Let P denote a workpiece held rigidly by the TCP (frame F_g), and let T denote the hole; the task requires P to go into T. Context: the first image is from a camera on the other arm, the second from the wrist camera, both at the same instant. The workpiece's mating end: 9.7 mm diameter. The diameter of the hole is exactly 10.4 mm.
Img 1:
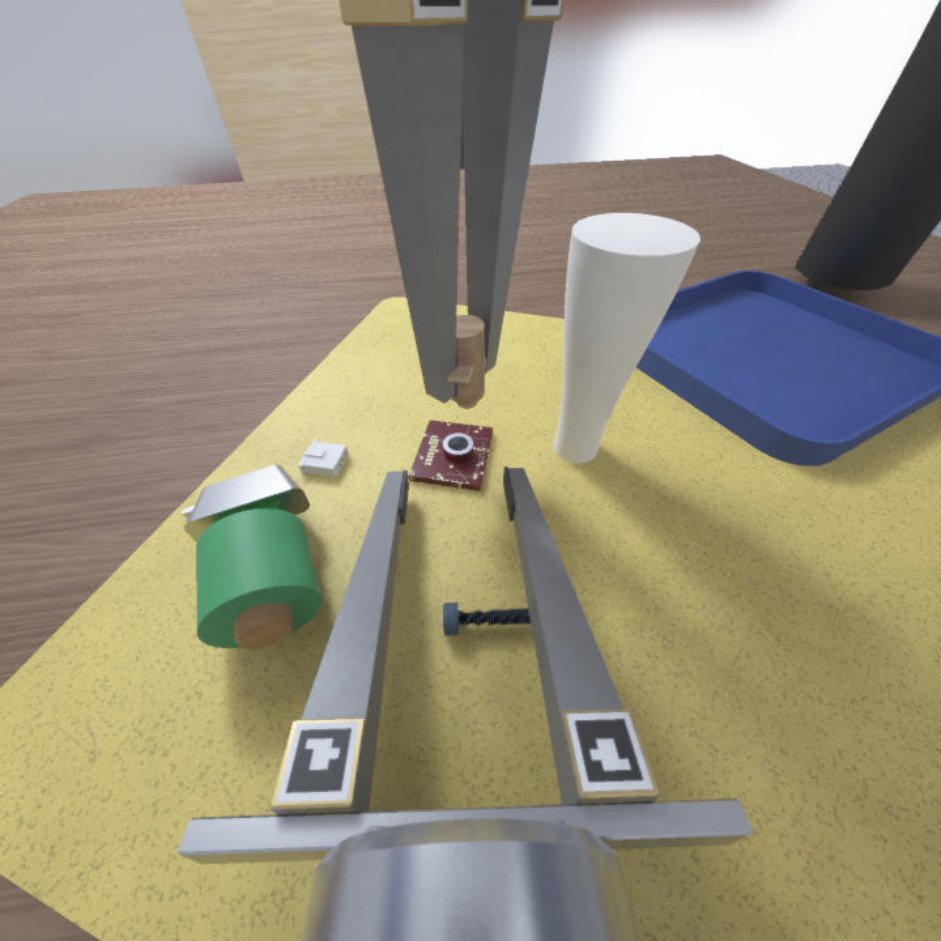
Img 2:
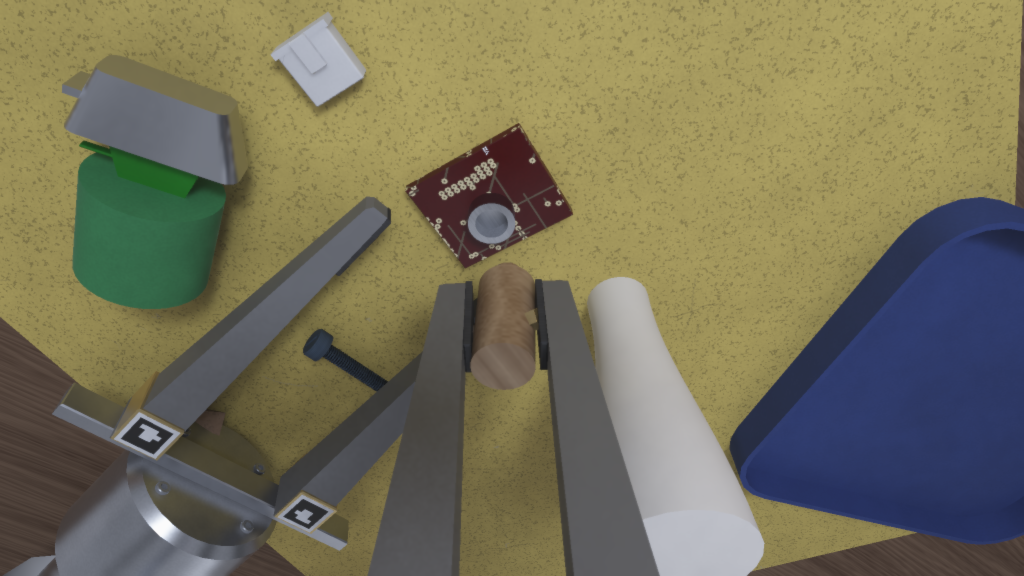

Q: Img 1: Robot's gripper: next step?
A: Tilt the workpiece's tail end 2 degrees further from the camera, pivoting on its tip. Shift the workpiece 4.8 mm to the left and 1.8 mm nearer to the camera. Then slide it straight in.

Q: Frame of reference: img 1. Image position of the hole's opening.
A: (458, 443)

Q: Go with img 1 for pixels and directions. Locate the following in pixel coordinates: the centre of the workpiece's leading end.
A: (467, 402)

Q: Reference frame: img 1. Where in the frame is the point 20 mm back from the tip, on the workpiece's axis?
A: (465, 365)

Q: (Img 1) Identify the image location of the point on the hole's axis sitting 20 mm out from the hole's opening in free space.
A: (457, 412)

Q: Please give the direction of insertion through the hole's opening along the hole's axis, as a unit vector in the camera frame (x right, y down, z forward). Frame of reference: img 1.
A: [0.02, 0.67, 0.75]

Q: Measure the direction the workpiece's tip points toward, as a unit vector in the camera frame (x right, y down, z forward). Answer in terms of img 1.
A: [0.06, 0.63, 0.77]

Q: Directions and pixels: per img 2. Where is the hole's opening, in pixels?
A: (491, 224)

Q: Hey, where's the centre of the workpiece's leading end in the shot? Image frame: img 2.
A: (507, 275)

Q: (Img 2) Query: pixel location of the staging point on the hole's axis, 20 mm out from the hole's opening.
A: (491, 260)

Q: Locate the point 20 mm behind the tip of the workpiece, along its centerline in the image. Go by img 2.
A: (505, 319)

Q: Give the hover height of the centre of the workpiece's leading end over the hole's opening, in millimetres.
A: 24.4 mm

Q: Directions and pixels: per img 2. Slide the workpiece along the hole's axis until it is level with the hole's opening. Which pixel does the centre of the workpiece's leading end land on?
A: (505, 230)

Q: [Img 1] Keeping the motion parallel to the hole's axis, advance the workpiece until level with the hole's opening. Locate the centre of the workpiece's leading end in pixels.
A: (467, 440)

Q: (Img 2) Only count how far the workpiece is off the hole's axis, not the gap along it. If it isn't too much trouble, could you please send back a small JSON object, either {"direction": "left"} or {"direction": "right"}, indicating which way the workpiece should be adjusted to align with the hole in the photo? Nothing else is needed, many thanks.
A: {"direction": "left"}

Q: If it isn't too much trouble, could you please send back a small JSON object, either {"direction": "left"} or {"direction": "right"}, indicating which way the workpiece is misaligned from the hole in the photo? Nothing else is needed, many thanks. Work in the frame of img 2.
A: {"direction": "right"}

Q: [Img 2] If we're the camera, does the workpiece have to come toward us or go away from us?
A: toward us
